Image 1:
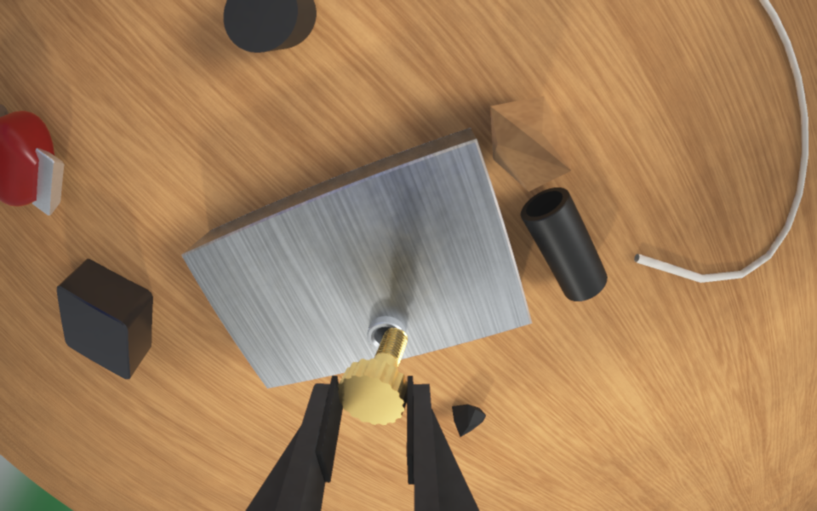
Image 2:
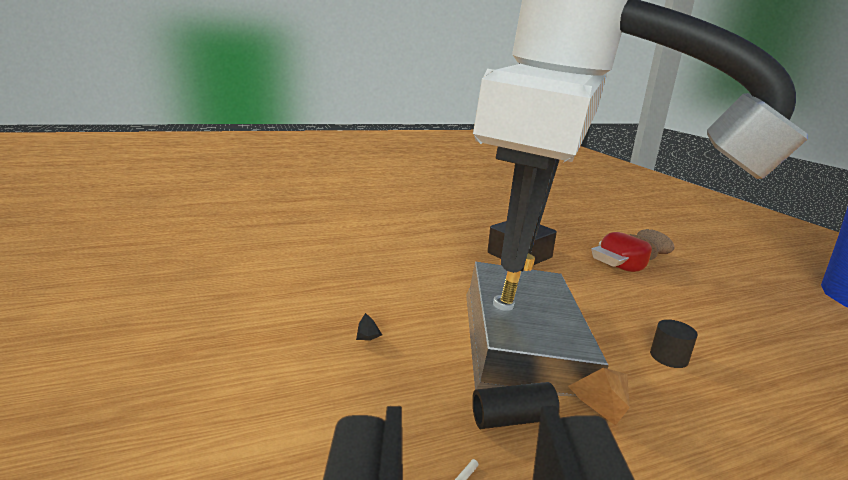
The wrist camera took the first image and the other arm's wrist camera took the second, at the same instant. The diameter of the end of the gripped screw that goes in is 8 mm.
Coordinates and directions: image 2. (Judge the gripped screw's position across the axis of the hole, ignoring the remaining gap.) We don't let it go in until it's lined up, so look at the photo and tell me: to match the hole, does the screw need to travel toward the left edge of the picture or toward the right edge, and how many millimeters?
Toward the left edge, 2 mm
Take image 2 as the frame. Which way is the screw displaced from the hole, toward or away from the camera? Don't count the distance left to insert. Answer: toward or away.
toward
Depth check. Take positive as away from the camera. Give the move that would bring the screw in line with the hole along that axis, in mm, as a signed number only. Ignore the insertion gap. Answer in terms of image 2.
+4
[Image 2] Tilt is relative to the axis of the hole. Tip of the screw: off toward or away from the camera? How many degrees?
Toward, 8°
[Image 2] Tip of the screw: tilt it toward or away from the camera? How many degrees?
Away, 8°
